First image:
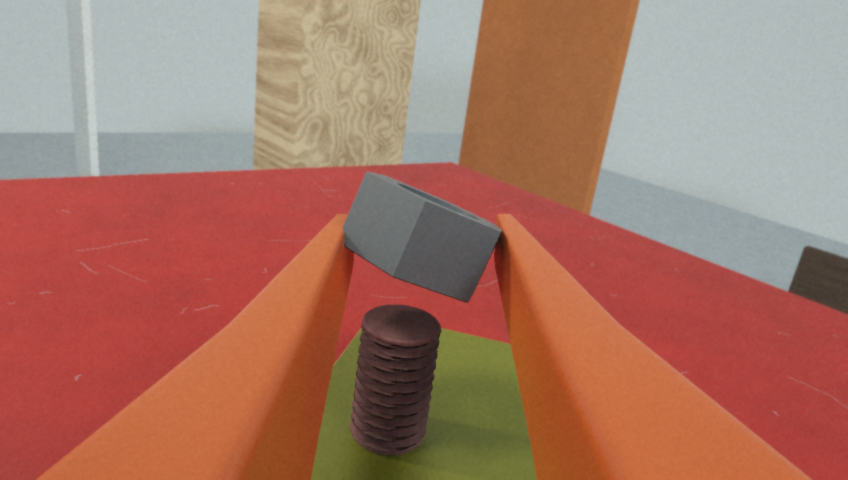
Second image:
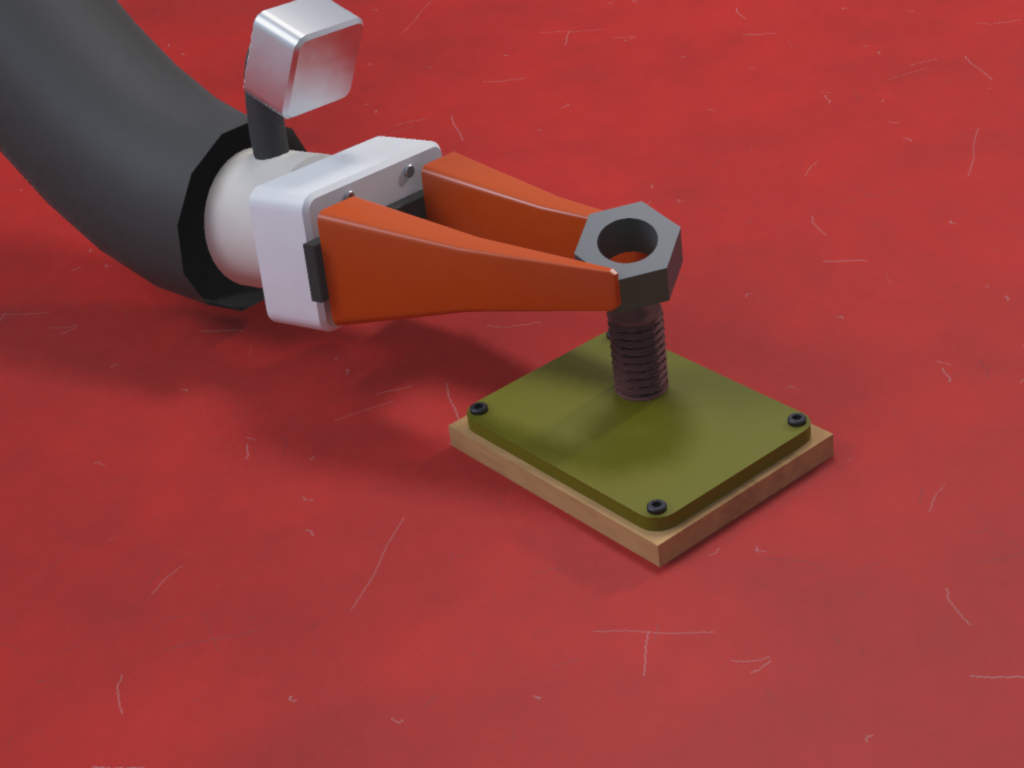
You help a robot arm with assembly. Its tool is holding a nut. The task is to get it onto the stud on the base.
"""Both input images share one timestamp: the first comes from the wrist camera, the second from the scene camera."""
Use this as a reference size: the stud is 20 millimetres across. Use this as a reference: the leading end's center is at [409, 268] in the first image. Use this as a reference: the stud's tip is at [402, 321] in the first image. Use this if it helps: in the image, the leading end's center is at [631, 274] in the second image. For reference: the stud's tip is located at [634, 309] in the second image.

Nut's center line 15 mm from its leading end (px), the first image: [434, 209]
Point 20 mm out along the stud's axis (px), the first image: [412, 244]
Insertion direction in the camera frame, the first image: [-0.13, 0.93, 0.33]
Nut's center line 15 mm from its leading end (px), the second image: [627, 244]
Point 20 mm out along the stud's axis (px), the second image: [629, 258]
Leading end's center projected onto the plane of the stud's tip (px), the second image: [634, 309]
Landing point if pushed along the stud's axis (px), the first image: [402, 321]
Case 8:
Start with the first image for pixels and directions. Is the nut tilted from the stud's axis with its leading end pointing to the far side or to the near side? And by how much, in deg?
Near side, 12°
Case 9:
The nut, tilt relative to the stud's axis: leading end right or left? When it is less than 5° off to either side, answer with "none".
Left
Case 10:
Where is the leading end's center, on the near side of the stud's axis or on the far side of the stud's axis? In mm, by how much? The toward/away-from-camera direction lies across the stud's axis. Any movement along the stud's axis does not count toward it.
Near side, 0.1 mm
